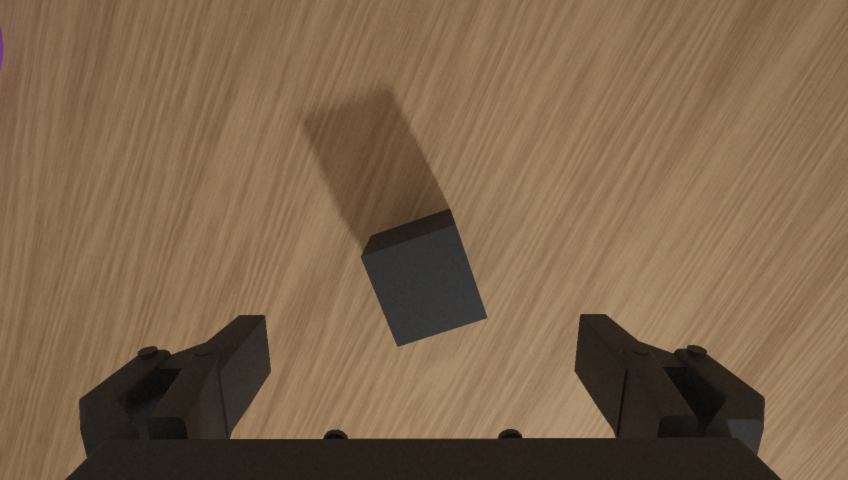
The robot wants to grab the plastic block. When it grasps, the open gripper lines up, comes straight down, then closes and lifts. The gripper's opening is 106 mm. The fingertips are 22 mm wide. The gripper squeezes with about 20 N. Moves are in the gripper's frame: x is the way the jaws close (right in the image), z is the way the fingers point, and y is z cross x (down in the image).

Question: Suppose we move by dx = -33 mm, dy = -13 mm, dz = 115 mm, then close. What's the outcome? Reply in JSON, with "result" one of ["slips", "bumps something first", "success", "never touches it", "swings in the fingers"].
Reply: {"result": "bumps something first"}

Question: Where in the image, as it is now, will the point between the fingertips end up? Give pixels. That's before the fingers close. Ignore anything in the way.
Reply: (367, 230)
